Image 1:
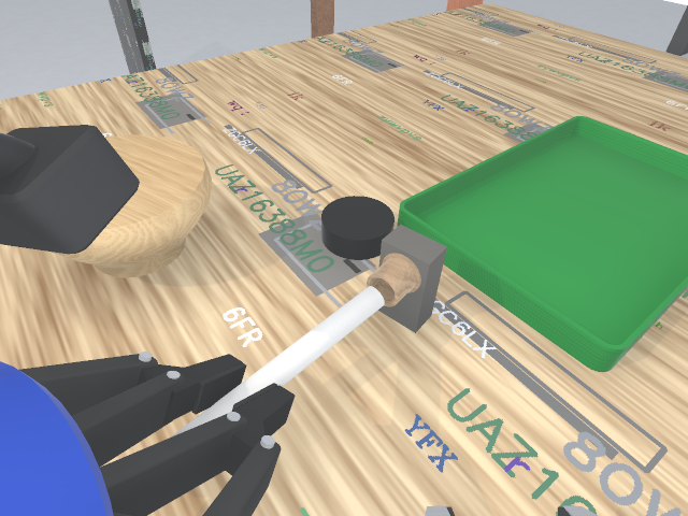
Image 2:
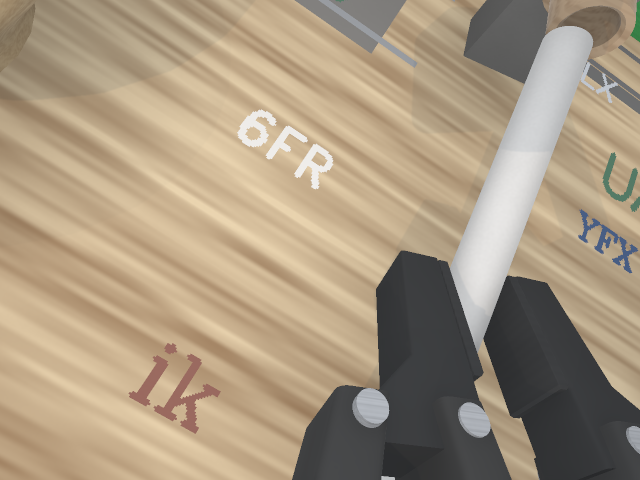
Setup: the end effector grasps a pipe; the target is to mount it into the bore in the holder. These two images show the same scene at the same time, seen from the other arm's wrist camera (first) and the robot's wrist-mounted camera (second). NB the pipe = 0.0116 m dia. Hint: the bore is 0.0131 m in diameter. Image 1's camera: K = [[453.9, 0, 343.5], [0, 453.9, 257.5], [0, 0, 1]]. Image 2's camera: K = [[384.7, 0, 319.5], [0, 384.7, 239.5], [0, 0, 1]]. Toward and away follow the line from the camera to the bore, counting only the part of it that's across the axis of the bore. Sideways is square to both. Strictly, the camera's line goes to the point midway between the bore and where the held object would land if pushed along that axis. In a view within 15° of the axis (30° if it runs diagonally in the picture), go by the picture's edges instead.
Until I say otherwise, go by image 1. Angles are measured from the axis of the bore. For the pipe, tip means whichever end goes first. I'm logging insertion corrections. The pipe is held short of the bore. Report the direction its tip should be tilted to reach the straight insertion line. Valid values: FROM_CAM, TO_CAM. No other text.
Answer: FROM_CAM
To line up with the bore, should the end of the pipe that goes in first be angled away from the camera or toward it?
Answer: away
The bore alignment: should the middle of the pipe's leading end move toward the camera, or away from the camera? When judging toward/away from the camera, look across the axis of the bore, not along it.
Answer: Toward
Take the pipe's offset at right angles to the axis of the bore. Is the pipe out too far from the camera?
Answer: Yes
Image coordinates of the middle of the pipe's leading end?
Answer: (375, 296)
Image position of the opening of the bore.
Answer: (382, 290)
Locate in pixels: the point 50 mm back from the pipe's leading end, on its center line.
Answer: (294, 359)
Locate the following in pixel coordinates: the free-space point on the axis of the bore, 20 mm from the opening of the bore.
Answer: (356, 315)
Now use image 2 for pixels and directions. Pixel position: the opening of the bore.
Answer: (587, 32)
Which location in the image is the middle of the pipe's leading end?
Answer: (566, 44)
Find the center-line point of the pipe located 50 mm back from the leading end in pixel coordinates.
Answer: (500, 214)
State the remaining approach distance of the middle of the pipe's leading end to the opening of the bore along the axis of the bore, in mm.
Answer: 1.6 mm
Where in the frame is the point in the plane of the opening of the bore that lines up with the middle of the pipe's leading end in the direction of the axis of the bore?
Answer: (566, 40)
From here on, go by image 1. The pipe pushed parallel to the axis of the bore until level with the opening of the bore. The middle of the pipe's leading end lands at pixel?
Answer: (377, 294)
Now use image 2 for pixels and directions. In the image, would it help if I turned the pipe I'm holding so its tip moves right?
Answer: No
